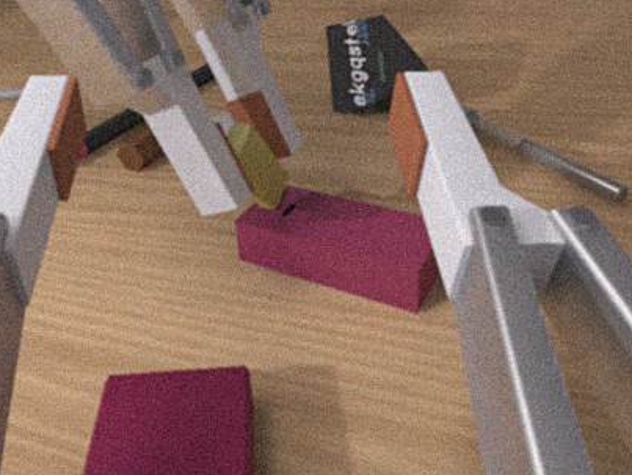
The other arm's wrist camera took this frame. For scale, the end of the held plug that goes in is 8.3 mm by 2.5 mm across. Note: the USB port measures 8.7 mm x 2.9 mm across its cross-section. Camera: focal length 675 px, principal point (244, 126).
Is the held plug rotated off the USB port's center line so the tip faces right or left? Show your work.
Tip at (280, 199)
30 mm back along its center line: (248, 157)
If it were straight, that would be at (274, 124)
The difference has a component of 27.7 px left
At about 3.0 px/mm, that's 27.7 / 3.0 = 9.2 mm
Its rear end leans asin(9.2 / 30) = 18° that way, so its tip points right
So: Right
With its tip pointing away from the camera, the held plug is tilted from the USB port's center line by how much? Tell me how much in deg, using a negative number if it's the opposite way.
28
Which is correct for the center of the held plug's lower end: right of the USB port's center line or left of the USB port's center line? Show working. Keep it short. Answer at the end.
Tip at (280, 199), USB port at (288, 210)
Gap along the axis ≈ 3.9 mm
Pushed straight in, it lands at (281, 208)
Its miss has a component of 7.0 px left
Scale that way ≈ 2.77 px/mm
Offset = 7.0 / 2.77 = 2.5 mm
So: Left
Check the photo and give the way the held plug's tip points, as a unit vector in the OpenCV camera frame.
[0.39, 0.53, 0.75]
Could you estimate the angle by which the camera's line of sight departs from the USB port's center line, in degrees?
57 degrees
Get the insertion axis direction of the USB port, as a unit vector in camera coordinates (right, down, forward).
[0.10, 0.90, 0.43]
